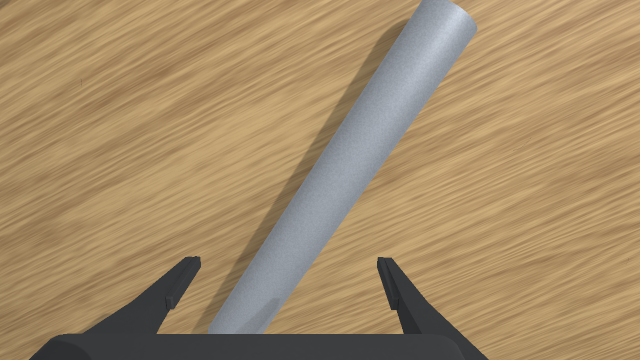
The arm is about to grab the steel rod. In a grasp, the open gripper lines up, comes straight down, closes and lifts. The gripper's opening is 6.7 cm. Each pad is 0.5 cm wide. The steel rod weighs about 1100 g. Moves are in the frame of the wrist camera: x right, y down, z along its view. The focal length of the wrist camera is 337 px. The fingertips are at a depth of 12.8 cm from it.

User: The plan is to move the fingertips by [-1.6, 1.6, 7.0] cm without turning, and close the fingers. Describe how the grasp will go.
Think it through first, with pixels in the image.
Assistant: Open fingertips: [215, 260] and [329, 260]
Their height above the table: 0.7 cm
Way in: clear.
The fingers overlap it by 2.2 cm from their tips.
Width at the pads: 3.6 cm
Once gripped, the pads press on it about 30° from head-on.
Weight: about 1100 g
Center of mass: [325, 197], 4.9 cm horizontally from the middle of where it's gripped
That's more twist than the pads can resist.
Answer: It swings in the fingers, since they grip too far from its center of mass.

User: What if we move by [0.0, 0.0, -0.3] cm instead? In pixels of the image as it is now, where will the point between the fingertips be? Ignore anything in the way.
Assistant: [288, 263]

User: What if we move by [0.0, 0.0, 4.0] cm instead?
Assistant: [296, 242]
